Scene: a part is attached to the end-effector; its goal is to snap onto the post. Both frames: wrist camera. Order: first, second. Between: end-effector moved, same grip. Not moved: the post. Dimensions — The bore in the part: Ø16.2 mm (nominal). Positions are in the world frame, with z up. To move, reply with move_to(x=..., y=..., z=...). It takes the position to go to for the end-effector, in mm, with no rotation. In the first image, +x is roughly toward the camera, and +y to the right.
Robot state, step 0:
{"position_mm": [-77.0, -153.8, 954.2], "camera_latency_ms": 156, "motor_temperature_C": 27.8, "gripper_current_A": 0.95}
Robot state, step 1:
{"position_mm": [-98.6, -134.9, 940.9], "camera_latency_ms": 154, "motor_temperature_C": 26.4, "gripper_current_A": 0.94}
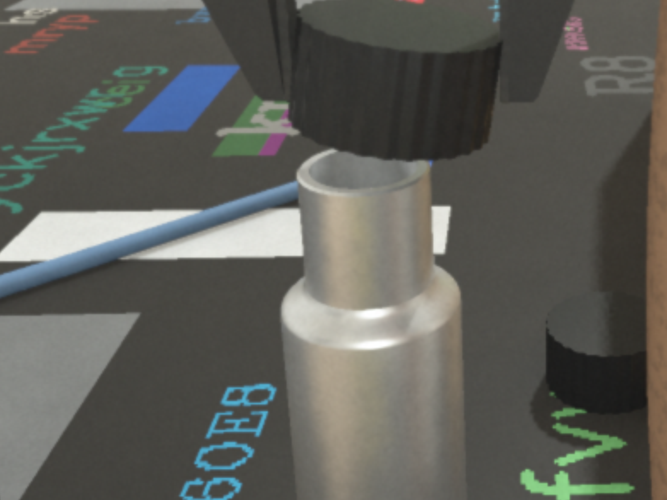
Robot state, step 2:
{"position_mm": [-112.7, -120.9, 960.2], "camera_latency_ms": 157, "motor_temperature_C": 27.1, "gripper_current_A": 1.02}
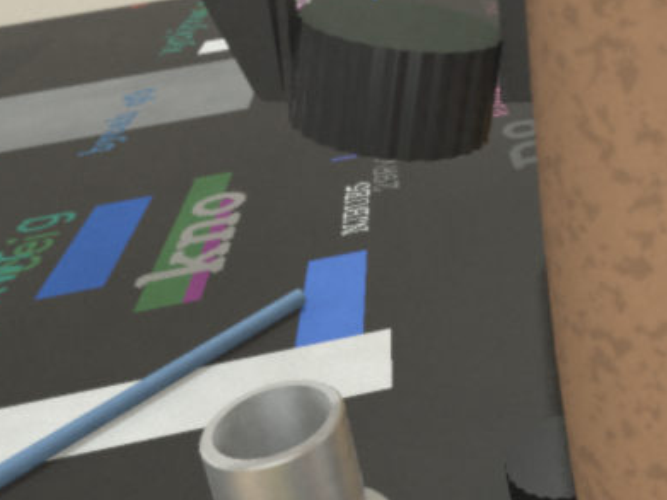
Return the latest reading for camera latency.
157 ms
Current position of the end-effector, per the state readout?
[-112.7, -120.9, 960.2]
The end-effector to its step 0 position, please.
move_to(x=-77.0, y=-153.8, z=954.2)
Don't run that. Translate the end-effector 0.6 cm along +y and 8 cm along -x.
move_to(x=-192.7, y=-114.9, z=960.2)
